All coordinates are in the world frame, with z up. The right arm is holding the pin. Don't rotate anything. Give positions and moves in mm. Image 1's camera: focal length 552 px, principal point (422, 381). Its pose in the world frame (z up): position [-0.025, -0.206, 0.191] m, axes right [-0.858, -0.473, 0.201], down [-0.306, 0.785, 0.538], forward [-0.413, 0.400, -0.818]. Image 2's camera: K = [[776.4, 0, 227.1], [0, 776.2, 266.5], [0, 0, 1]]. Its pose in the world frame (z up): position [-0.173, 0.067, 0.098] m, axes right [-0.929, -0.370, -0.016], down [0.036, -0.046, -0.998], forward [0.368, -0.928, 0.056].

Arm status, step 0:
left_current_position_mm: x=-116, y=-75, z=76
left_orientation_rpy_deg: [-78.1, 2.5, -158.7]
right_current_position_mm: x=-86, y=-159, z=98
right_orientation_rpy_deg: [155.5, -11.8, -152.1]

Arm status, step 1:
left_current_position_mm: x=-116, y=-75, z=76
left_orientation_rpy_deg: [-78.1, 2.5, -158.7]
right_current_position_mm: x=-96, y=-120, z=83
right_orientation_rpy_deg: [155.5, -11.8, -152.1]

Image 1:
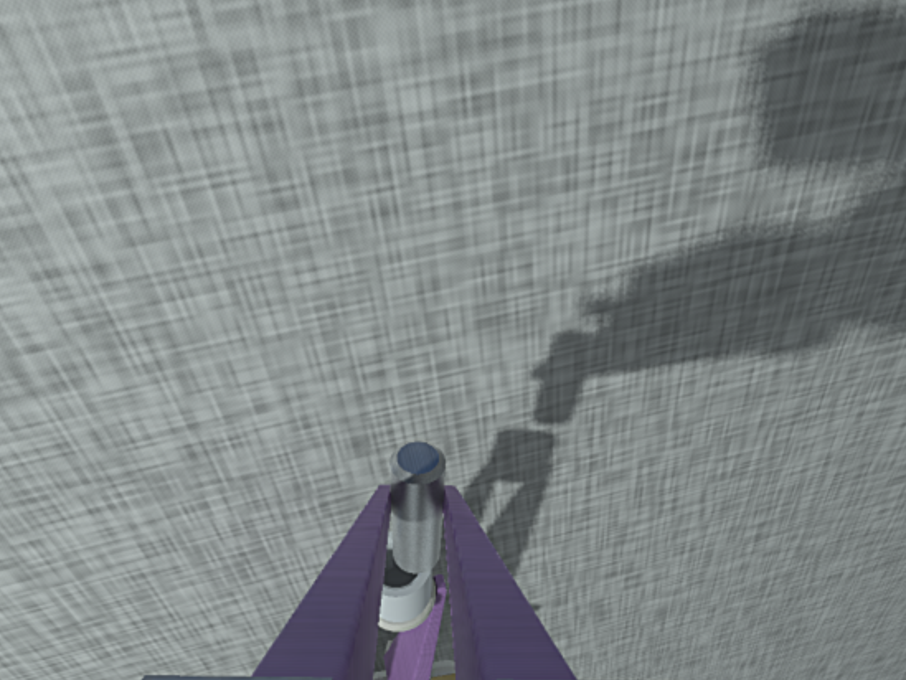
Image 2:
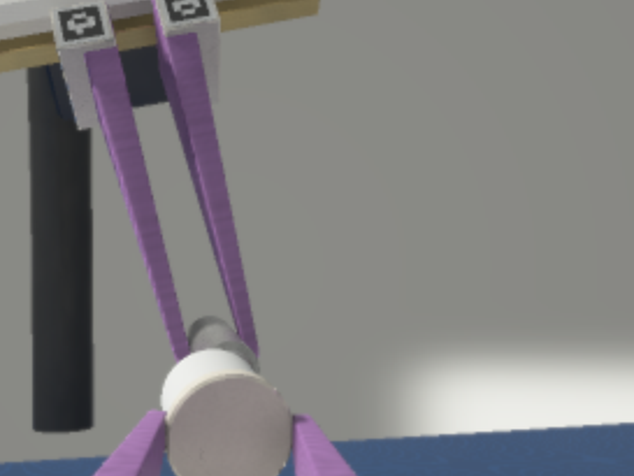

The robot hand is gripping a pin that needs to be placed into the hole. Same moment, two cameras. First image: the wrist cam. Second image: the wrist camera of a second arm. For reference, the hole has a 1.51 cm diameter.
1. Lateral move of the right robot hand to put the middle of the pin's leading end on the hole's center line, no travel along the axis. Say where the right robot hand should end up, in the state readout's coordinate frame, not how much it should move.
x=-91, y=-117, z=80
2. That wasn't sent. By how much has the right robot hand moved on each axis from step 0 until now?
x=-10, y=39, z=-15
